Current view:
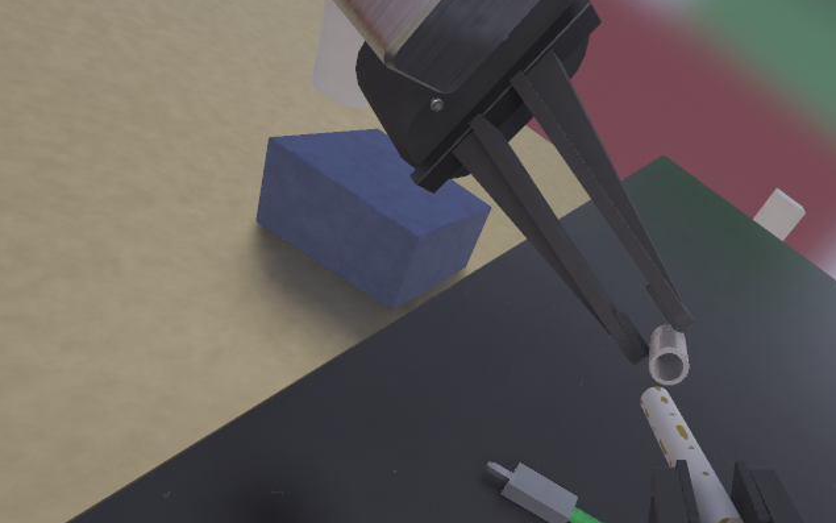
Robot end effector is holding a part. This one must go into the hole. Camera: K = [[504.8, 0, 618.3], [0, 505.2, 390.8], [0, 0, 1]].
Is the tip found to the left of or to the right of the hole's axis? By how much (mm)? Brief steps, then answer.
Tip at (654, 399), hole at (668, 367)
Gap along the axis ≈ 27.8 mm
Pushed straight in, it lands at (655, 364)
Its miss has a component of 12.8 px to the left
Scale that way ≈ 3.24 px/mm
Offset = 12.8 / 3.24 = 4.0 mm
Answer: 4.0 mm left
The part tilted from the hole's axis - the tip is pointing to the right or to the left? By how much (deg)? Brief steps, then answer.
Tip at (654, 399)
30 mm back along its center line: (692, 471)
If it were straight, that would be at (652, 457)
The difference has a component of 39.7 px to the right
At about 4.87 px/mm, that's 39.7 / 4.87 = 8.2 mm
Its rear end leans asin(8.2 / 30) = 16° that way, so its tip points to the left
Answer: 16° left
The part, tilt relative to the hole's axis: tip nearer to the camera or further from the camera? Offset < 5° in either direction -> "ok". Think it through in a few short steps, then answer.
Tip at (654, 399)
30 mm back along its center line: (692, 471)
If it were straight, that would be at (652, 457)
The difference has a component of 17.5 px further from the camera
At about 4.23 px/mm, that's 17.5 / 4.23 = 4.1 mm
Its rear end leans asin(4.1 / 30) = 8° that way, so its tip points nearer to the camera
Answer: Nearer
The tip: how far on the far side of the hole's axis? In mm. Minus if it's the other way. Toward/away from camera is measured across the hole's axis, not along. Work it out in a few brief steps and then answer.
Tip at (654, 399), hole at (668, 367)
Gap along the axis ≈ 27.8 mm
Pushed straight in, it lands at (655, 364)
Its miss has a component of 2.6 px nearer to the camera
Scale that way ≈ 3.05 px/mm
Offset = 2.6 / 3.05 = 0.9 mm
Answer: -0.9
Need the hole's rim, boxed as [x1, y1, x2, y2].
[653, 353, 683, 380]
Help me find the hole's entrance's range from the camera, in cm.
15.7 cm
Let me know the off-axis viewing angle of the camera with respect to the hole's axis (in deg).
19
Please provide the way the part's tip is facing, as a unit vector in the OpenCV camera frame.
[-0.20, -0.48, 0.85]
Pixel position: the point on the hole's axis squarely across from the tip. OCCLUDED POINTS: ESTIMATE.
(670, 402)
